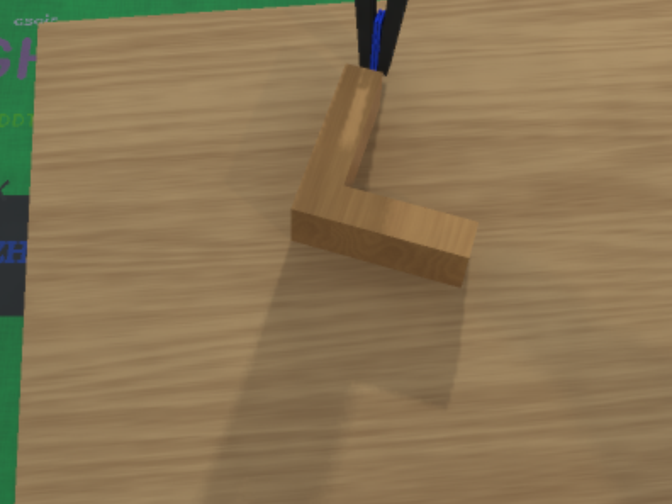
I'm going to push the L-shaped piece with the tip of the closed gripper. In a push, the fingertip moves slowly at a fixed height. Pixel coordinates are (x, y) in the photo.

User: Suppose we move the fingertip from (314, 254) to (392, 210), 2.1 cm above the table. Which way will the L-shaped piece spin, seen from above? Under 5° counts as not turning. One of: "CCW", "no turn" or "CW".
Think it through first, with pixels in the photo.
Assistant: In the photo, it goes mostly right.
The center of mass is at (364, 188). Projected to the push's height, it's at (364, 182).
The push's line passes below the center of mass.
Pushing right, below the center of mass, turns it counterclockwise.
Answer: CCW
